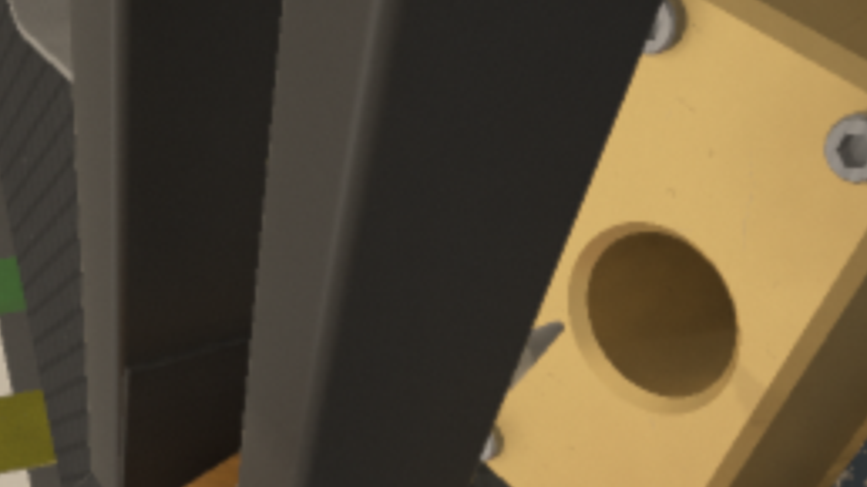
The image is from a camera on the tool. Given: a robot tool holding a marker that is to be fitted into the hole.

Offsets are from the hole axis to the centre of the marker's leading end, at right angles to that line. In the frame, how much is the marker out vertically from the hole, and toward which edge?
3 mm, toward the top edge
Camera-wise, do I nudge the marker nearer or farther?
farther
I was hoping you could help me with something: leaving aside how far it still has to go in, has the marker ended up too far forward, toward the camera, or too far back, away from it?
forward
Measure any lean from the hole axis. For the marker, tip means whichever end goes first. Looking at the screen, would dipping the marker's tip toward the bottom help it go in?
Yes
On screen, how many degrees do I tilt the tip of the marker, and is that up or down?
7°, down
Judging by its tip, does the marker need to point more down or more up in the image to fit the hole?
down
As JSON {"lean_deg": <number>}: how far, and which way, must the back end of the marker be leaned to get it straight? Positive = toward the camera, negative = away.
{"lean_deg": -5}
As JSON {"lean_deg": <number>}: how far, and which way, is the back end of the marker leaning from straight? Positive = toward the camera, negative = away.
{"lean_deg": 5}
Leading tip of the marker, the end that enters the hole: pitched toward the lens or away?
Away
